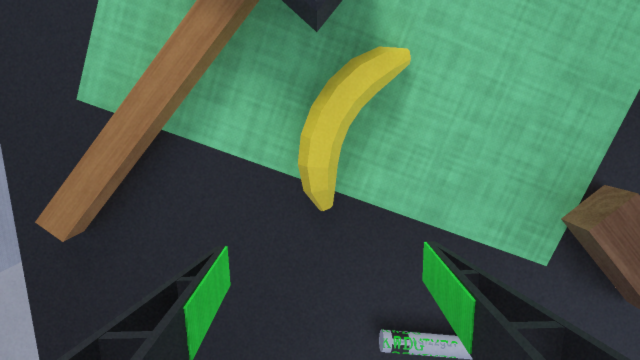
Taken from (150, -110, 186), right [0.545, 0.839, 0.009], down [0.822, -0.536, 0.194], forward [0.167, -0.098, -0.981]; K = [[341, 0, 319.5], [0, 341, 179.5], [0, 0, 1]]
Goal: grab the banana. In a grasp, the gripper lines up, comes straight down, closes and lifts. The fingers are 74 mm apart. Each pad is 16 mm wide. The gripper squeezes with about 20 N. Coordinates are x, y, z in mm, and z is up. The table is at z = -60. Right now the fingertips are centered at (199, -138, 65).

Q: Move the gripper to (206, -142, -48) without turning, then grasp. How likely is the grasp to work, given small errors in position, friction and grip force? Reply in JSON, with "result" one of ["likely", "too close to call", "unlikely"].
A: {"result": "unlikely"}

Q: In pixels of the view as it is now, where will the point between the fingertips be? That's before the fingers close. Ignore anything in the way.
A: (321, 205)

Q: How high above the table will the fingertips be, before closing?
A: 12 mm
